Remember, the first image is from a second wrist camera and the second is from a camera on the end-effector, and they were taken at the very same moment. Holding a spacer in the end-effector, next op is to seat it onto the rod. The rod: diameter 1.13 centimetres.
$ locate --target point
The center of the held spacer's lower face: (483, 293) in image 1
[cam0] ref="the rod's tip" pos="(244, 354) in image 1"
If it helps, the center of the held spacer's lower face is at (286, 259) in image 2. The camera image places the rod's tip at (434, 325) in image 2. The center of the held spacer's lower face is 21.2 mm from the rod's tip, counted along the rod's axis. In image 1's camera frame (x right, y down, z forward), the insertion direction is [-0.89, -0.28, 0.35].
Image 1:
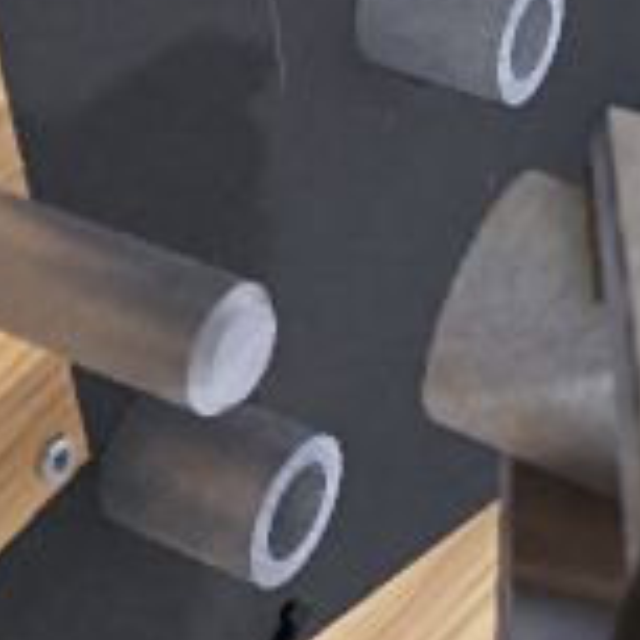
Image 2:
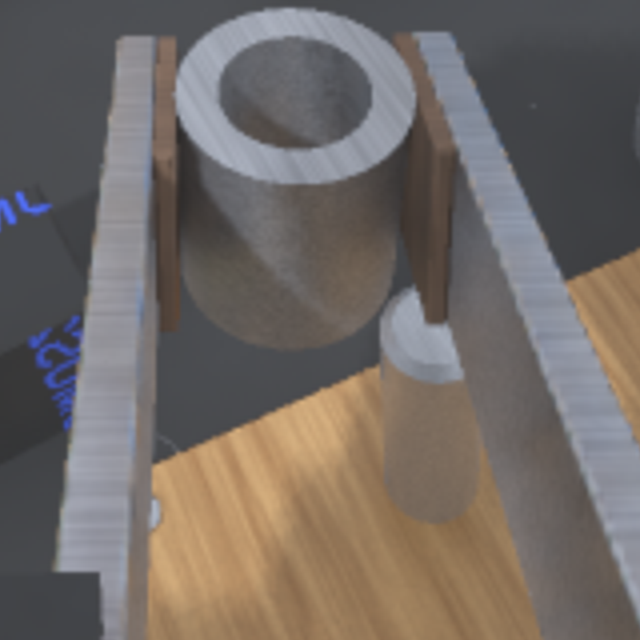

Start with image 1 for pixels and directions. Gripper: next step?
Swing the spacer's rear end 3 degrees up in the image and 7 degrees toward the camera, pivoting on its leading end. Move the spacer 10.4 mm down in the image and 10.2 mm away from the camera. Then guide it straight on.
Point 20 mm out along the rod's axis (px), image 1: (463, 439)
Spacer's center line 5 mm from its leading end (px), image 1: (547, 320)
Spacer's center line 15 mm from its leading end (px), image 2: (292, 148)
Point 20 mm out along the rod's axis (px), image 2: (437, 216)
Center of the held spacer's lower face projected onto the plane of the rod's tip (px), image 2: (300, 372)
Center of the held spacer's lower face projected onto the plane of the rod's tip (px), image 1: (234, 206)
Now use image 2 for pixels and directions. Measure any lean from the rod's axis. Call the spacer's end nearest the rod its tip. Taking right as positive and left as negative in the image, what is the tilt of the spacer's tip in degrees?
-5°
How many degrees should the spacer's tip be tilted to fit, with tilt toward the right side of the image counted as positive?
5°
